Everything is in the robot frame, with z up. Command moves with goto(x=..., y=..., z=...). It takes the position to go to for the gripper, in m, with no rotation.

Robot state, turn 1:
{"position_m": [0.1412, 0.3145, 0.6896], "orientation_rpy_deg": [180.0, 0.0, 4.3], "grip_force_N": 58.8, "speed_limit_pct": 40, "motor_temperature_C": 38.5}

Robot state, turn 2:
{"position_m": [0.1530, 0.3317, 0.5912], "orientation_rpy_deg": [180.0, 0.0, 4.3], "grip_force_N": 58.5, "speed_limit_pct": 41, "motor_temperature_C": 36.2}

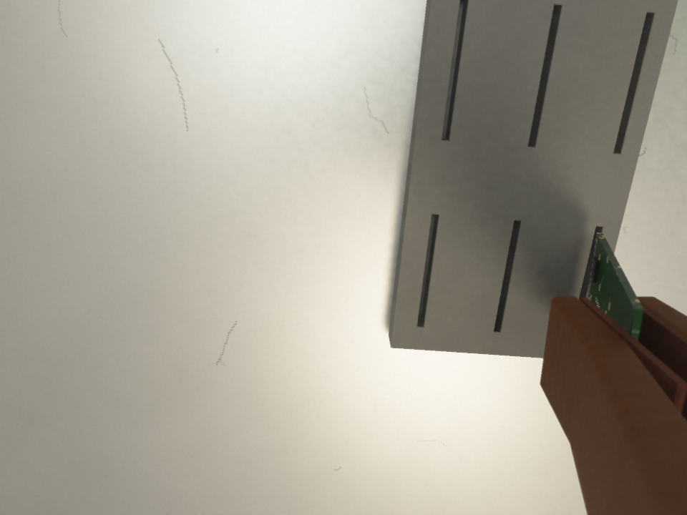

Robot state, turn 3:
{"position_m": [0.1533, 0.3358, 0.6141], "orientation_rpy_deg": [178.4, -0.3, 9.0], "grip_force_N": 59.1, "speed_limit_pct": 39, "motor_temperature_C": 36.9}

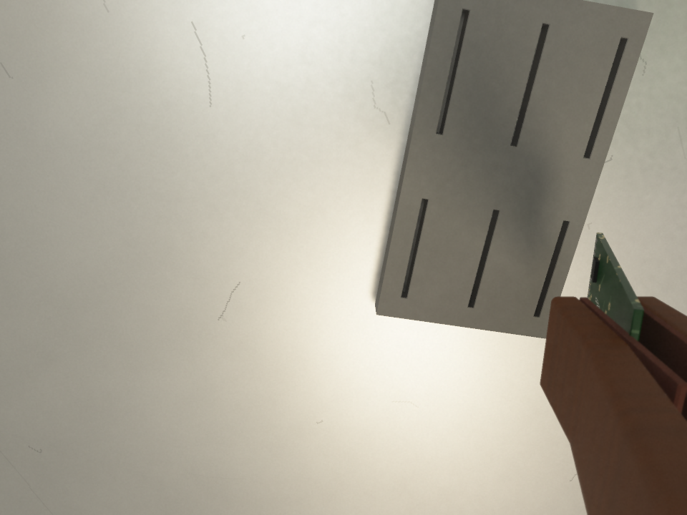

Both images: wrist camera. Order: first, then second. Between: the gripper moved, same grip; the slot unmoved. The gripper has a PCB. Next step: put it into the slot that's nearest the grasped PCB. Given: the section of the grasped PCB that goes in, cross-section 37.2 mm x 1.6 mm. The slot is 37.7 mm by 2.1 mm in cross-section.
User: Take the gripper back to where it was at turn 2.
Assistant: goto(x=0.1530, y=0.3317, z=0.5912)

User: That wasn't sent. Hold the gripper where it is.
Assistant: goto(x=0.1533, y=0.3358, z=0.6141)
